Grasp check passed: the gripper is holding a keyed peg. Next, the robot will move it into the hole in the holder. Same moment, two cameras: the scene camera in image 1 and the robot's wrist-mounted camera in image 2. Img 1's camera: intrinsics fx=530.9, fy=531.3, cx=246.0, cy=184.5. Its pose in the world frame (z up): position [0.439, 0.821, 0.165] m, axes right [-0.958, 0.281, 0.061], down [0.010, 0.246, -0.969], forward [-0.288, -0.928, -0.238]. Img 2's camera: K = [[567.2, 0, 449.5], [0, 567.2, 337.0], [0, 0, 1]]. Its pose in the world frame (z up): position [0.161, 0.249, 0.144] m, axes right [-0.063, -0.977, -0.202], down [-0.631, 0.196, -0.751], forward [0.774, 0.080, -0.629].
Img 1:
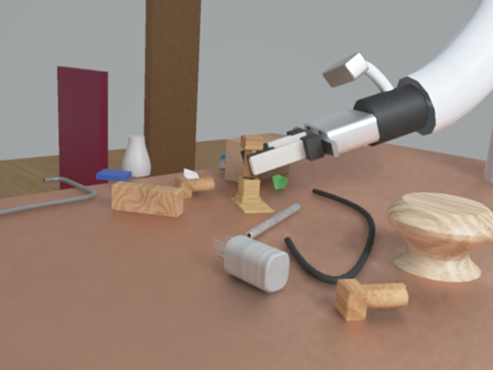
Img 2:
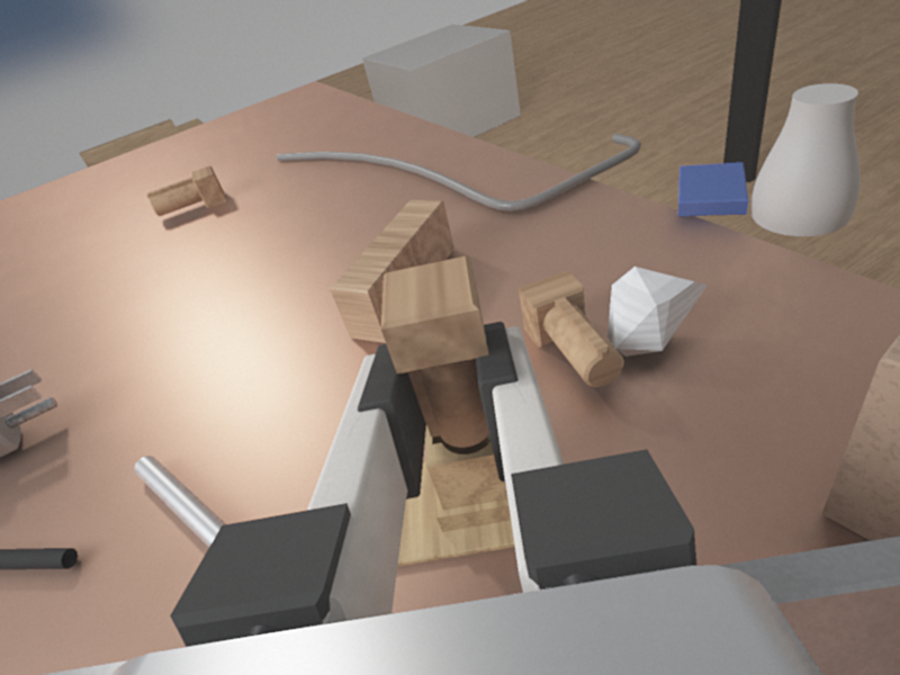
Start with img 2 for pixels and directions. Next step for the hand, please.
It's lined up and straight, so slide it straight in.
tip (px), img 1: [249, 176]
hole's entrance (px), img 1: [249, 177]
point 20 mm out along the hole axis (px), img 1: [250, 160]
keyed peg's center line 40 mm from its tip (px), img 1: [251, 141]
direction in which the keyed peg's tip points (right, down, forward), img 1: [-0.06, 0.97, 0.24]
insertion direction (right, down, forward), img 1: [-0.06, 0.97, 0.24]
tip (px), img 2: [466, 427]
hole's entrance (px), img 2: [467, 432]
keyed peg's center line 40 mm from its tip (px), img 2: [433, 309]
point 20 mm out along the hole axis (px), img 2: [452, 379]
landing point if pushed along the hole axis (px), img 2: [467, 432]
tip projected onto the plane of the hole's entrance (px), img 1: [249, 177]
